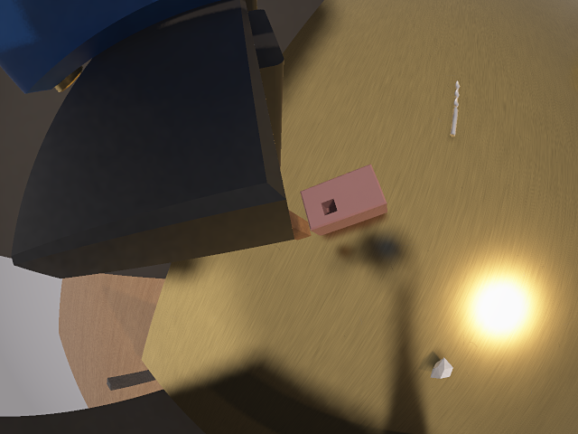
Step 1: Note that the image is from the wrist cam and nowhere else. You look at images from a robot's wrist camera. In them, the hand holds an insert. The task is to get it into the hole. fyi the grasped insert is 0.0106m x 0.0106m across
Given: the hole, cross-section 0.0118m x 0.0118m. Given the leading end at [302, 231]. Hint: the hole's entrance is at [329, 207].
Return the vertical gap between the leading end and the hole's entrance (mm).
35.5

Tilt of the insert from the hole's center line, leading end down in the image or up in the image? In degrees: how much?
0°

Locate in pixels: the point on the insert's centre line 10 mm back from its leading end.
[297, 228]

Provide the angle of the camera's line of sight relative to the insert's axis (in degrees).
23

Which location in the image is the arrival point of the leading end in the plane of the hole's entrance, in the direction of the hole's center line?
[317, 238]

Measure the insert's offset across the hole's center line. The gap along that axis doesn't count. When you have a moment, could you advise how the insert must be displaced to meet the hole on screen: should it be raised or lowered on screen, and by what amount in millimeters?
Raised, 26.3 mm

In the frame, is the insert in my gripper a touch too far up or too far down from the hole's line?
down

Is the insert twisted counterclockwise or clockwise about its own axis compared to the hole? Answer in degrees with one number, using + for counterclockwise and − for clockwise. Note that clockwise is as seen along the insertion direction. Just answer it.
-1

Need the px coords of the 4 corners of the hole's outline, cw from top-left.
[321, 203], [333, 198], [337, 210], [324, 215]

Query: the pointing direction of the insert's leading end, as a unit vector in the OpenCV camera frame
[0.40, 0.22, 0.89]

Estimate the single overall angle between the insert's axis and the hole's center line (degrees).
0

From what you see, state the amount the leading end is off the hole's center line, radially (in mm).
28.6
